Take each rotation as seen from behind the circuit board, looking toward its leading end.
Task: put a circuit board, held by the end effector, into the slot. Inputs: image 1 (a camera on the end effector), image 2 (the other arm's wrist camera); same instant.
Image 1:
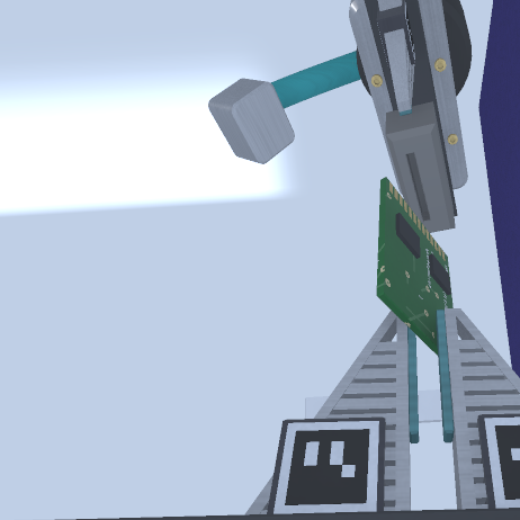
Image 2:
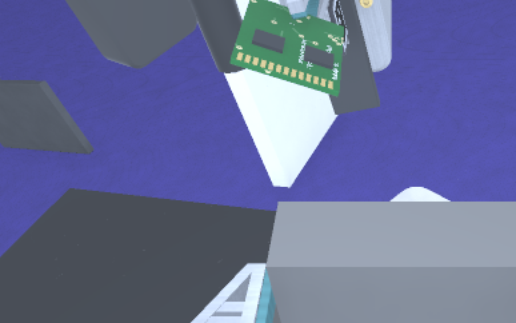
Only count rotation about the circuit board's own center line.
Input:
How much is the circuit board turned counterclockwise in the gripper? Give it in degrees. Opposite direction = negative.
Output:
32
